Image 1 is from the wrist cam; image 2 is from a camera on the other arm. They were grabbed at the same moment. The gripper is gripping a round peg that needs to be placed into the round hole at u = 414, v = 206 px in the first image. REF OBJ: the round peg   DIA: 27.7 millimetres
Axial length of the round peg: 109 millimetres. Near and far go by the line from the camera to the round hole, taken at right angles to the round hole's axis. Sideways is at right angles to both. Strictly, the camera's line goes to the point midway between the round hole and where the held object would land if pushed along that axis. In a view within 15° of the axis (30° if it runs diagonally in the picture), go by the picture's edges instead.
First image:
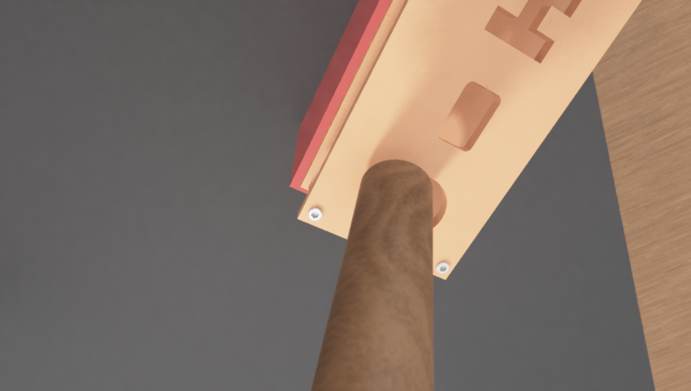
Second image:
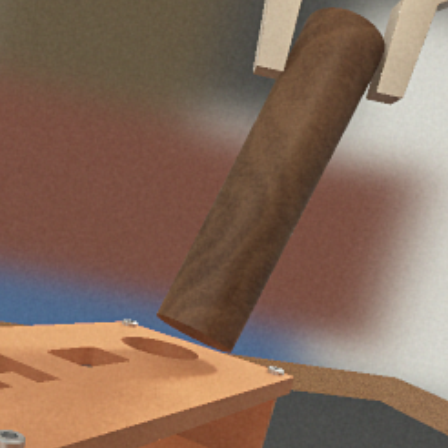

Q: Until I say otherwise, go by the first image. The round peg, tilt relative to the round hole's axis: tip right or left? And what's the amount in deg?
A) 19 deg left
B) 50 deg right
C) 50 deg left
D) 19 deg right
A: D
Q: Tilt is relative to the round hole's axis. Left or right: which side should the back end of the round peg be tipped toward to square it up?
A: Right
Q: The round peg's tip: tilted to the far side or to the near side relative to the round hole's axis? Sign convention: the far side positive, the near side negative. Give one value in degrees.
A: -7
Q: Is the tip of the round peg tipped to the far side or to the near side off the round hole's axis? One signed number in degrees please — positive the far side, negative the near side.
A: -7
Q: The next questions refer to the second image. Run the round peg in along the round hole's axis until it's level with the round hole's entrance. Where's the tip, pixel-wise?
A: (187, 360)
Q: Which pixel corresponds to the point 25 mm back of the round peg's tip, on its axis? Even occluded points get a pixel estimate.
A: (228, 266)
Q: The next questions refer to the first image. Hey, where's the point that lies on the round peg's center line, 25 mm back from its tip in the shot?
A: (390, 234)
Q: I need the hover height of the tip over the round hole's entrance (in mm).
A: 9.4
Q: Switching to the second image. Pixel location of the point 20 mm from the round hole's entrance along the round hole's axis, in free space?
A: (172, 292)
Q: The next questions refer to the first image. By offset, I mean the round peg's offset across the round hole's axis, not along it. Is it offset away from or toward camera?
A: Toward
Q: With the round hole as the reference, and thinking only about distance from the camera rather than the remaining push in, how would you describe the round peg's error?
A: Closer to the camera than the target
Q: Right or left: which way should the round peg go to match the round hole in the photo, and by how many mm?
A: Right, 3.3 mm
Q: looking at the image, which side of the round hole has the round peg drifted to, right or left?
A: left
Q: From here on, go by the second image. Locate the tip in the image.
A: (193, 333)
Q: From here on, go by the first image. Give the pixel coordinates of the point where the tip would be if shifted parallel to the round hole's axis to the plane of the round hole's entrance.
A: (391, 181)
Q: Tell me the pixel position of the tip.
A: (395, 189)
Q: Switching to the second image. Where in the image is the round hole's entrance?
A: (160, 347)
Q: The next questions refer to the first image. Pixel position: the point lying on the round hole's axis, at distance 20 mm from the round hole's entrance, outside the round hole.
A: (426, 228)
